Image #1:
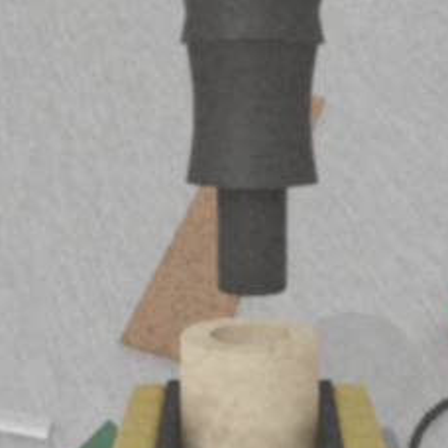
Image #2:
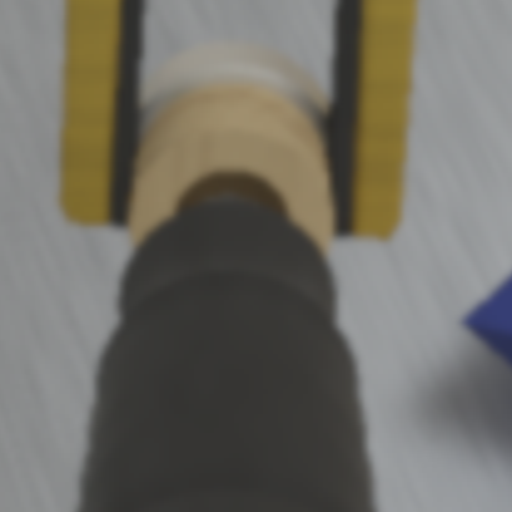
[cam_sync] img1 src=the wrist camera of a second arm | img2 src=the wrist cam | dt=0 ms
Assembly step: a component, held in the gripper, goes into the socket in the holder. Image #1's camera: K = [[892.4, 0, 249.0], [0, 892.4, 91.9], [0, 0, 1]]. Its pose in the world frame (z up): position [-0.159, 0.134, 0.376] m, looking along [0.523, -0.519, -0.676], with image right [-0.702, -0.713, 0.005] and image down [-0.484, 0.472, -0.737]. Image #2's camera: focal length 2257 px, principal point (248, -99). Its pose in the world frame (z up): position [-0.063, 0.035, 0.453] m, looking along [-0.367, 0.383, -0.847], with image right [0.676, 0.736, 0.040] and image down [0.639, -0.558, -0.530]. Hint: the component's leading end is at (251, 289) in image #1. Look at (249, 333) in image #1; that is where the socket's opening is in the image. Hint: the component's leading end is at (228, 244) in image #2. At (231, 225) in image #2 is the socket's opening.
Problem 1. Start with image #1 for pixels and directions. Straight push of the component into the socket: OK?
Yes. It's lined up and straight, so slide it straight in.
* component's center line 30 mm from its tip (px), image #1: (252, 47)
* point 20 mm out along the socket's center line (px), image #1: (249, 172)
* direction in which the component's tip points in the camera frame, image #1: [0.00, 1.00, -0.01]
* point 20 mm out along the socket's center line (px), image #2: (231, 314)
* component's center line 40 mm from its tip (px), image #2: (227, 457)
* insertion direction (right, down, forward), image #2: [-0.01, -0.19, 0.98]
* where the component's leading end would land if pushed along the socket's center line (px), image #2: (228, 222)
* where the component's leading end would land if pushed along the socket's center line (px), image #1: (251, 334)
